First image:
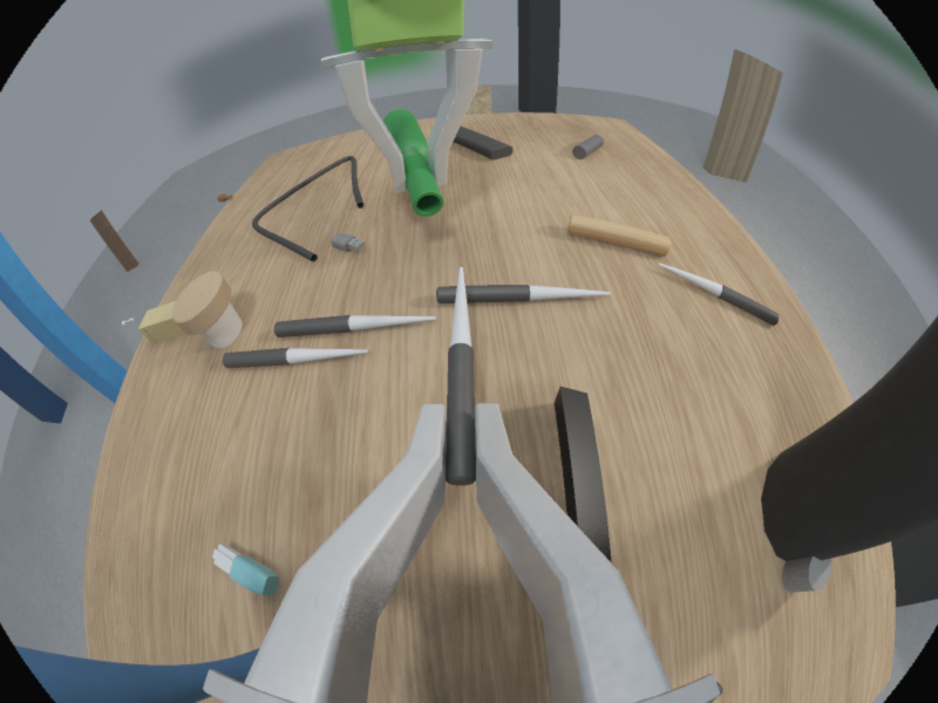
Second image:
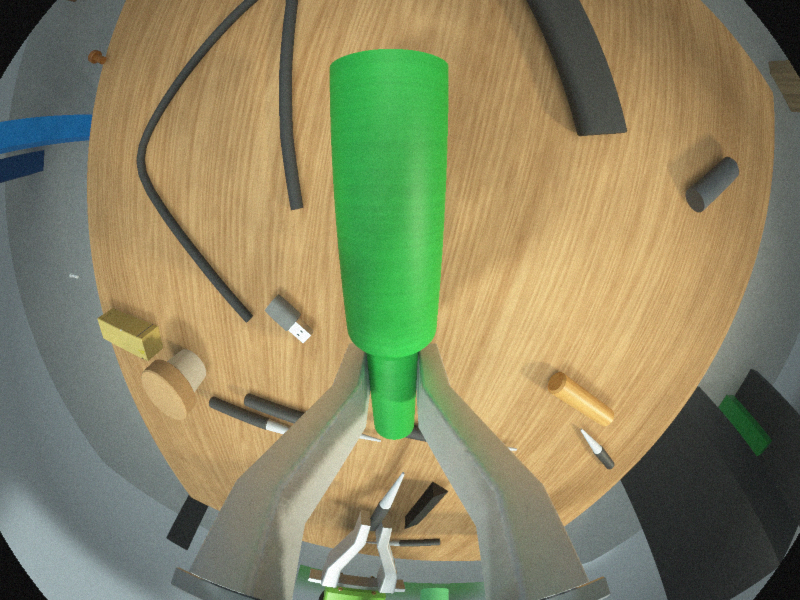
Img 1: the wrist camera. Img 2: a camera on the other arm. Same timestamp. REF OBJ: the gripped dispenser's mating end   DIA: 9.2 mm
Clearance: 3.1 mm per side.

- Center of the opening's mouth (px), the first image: (428, 204)
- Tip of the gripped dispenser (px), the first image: (461, 268)
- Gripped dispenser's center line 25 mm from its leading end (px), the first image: (461, 302)
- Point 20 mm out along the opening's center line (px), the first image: (435, 223)
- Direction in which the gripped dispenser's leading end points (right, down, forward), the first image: [-0.01, -0.82, 0.57]
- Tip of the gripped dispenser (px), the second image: (403, 473)
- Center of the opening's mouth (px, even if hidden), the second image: (394, 423)
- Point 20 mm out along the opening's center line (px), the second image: (394, 443)
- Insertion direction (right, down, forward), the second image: [0.00, -0.85, -0.52]
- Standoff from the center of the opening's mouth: 60.3 mm
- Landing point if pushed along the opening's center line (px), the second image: (404, 424)
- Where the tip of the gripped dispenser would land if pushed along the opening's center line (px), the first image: (436, 203)
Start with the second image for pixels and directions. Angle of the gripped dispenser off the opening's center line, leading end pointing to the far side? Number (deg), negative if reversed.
7
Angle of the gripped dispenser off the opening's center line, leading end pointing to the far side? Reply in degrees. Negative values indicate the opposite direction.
7
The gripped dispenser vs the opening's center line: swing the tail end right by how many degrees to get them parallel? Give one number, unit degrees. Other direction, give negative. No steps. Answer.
15
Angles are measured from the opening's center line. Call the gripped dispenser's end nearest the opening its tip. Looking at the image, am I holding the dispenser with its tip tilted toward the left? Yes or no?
No
